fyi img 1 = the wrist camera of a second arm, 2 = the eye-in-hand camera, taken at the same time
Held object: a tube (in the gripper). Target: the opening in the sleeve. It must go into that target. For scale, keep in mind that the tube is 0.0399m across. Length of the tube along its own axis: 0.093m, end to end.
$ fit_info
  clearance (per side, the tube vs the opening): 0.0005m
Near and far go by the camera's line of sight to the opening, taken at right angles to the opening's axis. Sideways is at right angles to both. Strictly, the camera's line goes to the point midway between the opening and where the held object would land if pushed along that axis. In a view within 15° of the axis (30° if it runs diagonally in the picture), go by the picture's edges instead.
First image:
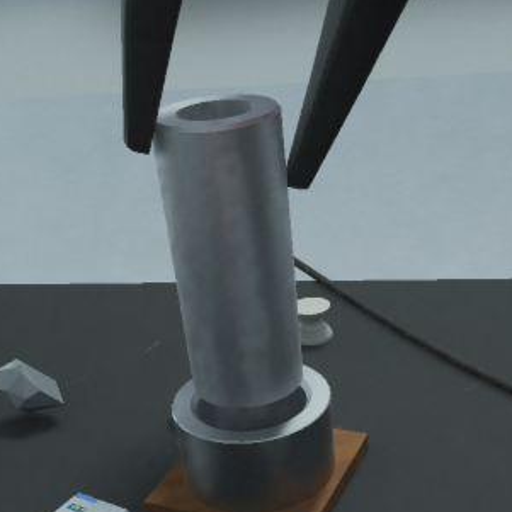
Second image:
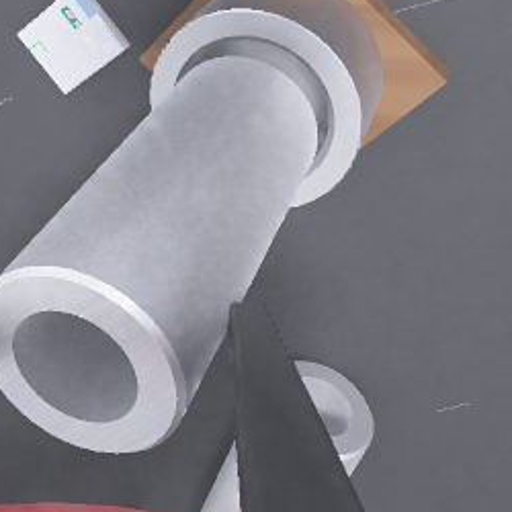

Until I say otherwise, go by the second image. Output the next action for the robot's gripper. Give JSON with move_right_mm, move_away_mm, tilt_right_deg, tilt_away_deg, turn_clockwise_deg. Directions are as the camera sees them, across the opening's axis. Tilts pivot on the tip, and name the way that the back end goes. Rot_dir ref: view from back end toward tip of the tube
{"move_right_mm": 0.1, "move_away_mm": 0.1, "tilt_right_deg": 0, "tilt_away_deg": 0, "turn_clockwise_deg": 0}
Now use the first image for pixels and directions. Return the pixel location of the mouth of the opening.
x=250, y=397
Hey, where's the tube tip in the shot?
x=248, y=378
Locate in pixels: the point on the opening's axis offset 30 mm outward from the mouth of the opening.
x=241, y=323
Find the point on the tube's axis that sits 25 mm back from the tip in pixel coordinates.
x=240, y=315
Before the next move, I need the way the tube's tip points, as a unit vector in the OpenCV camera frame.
[0.09, 0.81, 0.59]
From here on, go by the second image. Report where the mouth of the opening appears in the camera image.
x=250, y=115
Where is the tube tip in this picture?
x=241, y=128
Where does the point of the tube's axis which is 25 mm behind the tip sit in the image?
x=208, y=175
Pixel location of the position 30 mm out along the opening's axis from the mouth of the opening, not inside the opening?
x=213, y=169
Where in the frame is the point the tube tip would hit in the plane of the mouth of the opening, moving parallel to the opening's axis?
x=250, y=114
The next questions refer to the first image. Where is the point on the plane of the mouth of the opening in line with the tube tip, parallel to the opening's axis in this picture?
x=250, y=397
